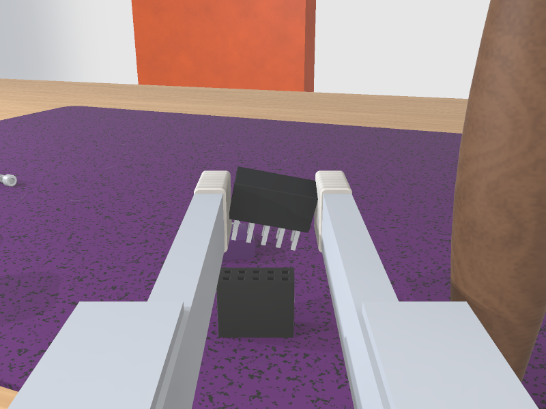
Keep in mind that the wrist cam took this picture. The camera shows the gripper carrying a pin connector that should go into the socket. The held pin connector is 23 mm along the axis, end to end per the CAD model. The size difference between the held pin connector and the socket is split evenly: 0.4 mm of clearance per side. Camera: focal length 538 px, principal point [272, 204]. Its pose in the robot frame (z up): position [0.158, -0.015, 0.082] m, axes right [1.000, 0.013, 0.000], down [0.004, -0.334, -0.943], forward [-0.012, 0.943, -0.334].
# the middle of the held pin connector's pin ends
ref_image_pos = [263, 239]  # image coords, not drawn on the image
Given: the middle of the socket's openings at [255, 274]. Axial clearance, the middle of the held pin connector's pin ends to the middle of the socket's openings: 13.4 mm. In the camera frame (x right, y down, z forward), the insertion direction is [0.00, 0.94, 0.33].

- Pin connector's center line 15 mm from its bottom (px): [272, 203]
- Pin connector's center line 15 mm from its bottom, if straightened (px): [263, 197]
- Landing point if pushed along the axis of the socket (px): [263, 274]
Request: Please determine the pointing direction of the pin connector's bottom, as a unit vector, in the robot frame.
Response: [-0.20, 0.23, -0.95]
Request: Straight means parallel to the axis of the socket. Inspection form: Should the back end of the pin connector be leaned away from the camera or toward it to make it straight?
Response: The back end should be leaned 14° away from the camera.
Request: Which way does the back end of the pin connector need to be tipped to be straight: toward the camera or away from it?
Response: The back end needs to be tipped away from the camera.
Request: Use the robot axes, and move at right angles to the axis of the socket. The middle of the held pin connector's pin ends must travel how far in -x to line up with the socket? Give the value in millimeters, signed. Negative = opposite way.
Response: +2.7
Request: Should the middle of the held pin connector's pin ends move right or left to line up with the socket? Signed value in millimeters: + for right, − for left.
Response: -2.8
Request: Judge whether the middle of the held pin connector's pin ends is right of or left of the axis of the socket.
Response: Right
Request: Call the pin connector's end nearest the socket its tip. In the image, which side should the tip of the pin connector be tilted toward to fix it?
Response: Right
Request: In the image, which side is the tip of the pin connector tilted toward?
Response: Left
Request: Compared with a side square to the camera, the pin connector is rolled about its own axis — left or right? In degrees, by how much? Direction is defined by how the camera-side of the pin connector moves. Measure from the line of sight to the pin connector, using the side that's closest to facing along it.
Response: 6° right
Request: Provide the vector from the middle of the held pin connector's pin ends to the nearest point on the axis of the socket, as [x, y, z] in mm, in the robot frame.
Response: [-2.7, -0.2, 0.0]
